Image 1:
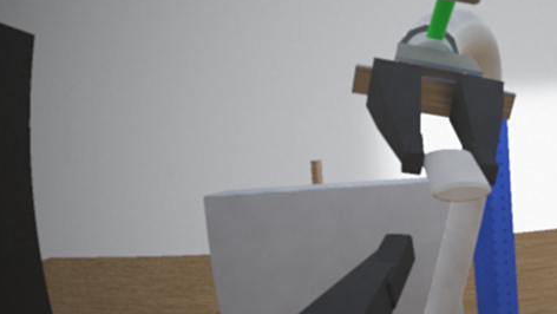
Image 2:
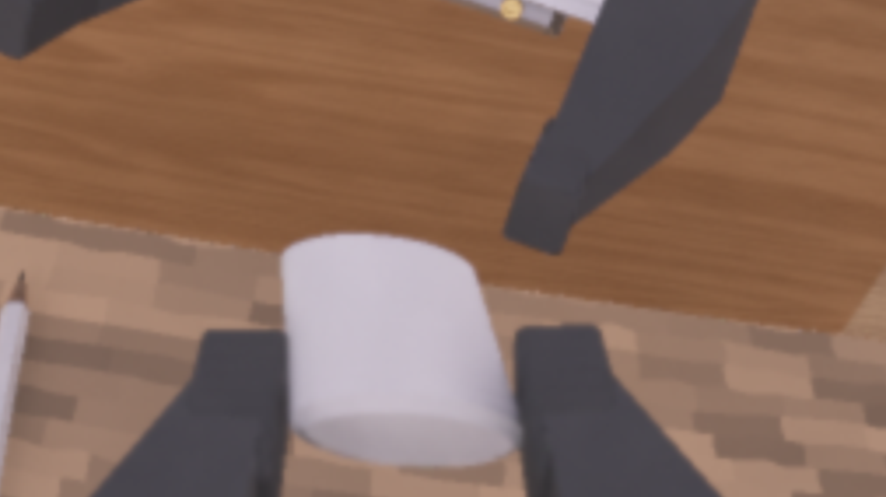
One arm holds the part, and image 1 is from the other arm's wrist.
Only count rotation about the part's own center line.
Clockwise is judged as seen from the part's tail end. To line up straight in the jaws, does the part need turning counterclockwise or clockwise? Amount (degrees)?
Counterclockwise, 10°
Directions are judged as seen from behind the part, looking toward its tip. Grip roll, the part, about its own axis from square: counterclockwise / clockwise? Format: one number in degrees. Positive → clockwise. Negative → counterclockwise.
10
